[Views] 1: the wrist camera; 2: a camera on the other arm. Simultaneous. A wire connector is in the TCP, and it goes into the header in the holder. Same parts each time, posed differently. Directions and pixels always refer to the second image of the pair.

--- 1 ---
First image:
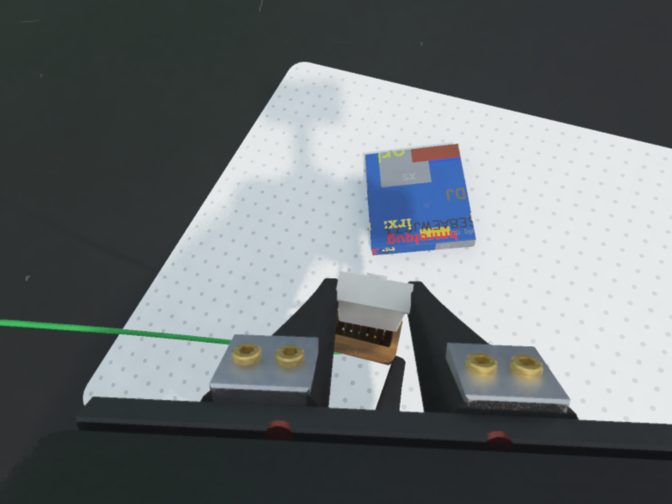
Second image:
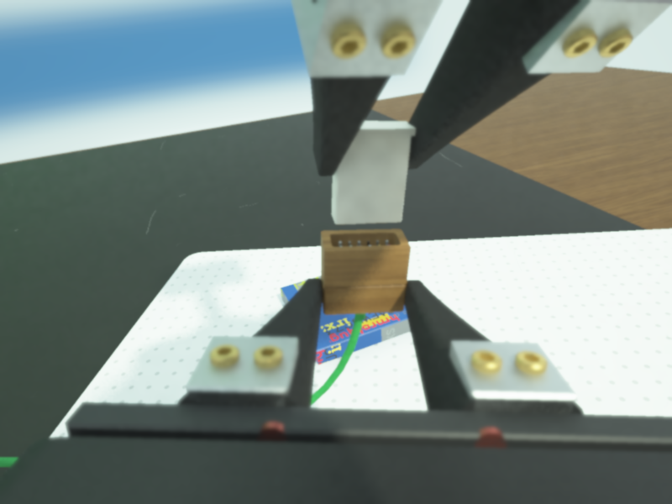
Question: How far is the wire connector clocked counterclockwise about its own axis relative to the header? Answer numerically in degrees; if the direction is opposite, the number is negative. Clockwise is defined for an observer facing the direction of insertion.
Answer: 3
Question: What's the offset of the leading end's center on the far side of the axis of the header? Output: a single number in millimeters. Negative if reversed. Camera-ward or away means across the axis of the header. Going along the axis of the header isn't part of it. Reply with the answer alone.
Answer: 4.2

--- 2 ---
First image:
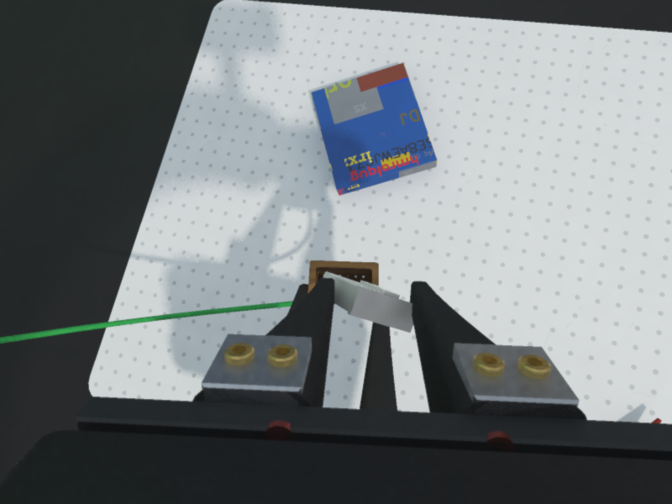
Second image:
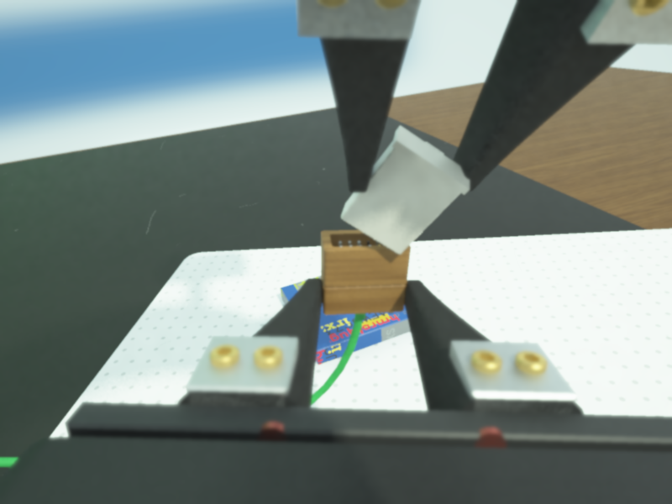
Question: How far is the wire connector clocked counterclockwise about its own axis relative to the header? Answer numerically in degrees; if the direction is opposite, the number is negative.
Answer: -15
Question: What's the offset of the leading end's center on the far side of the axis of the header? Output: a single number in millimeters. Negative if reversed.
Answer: -4.8

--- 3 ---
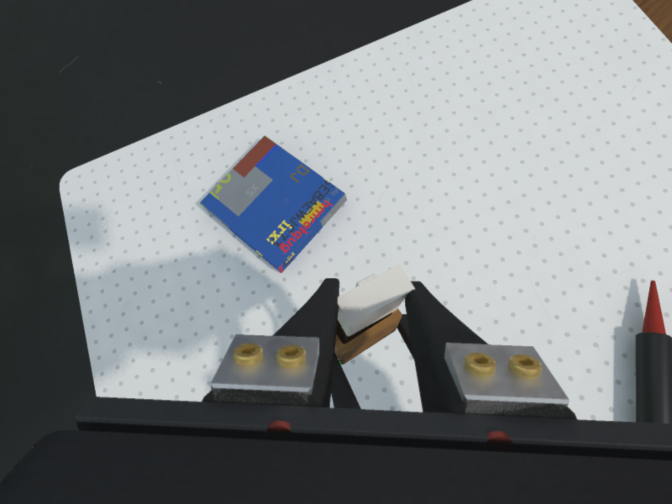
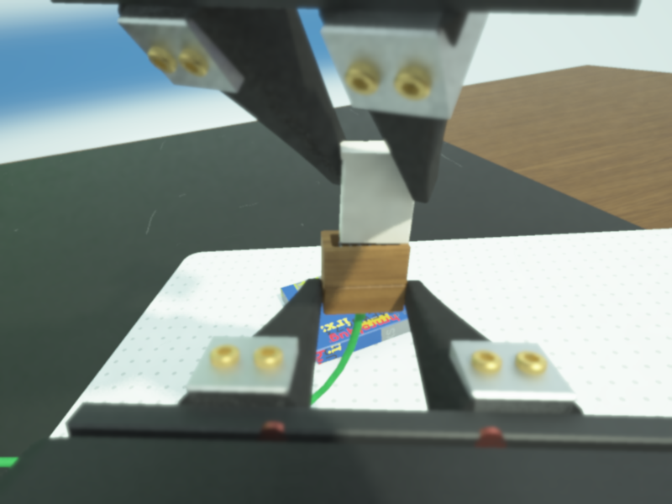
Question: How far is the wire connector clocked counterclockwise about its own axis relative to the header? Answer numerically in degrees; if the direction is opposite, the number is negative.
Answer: -3
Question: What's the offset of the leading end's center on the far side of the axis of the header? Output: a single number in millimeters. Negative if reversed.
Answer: 1.3

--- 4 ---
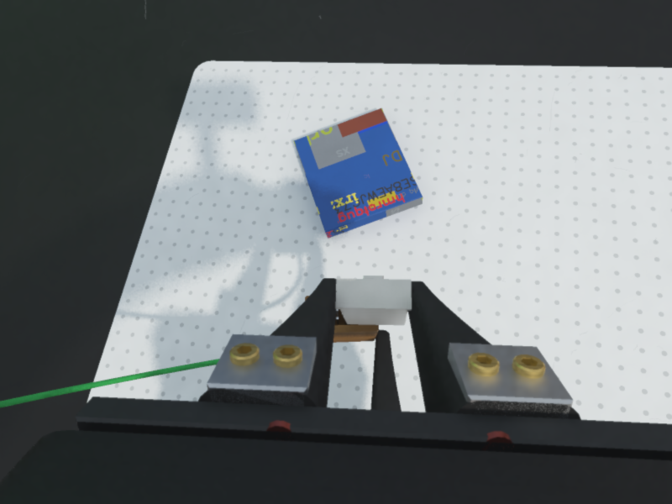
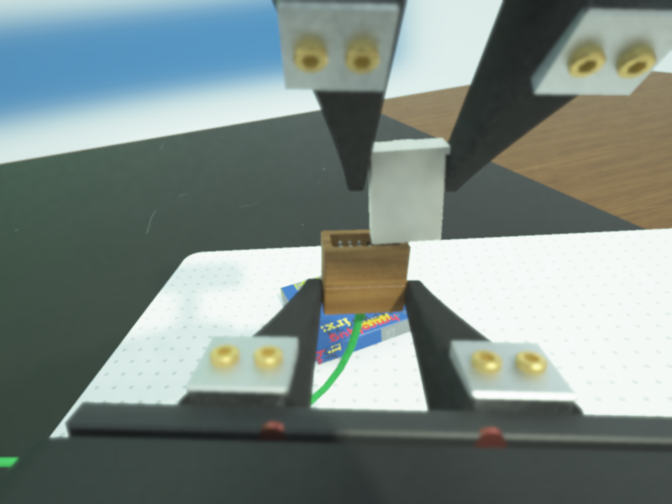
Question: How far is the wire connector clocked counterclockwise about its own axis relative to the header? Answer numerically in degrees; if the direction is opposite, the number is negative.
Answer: -4
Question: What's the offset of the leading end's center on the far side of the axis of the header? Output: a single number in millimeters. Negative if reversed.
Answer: 2.2

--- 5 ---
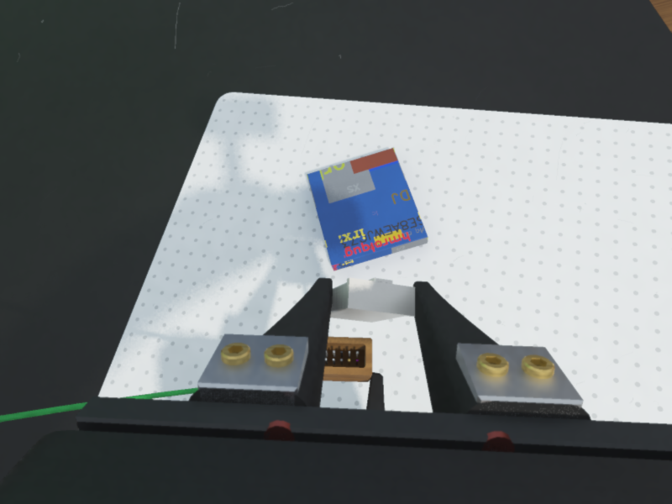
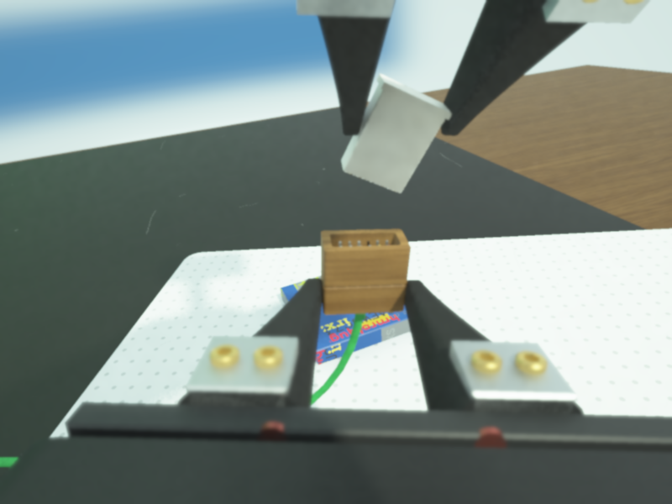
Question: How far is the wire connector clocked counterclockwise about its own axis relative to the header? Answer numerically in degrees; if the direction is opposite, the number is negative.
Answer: -1
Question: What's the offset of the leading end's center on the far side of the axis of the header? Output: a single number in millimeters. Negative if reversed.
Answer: 14.6
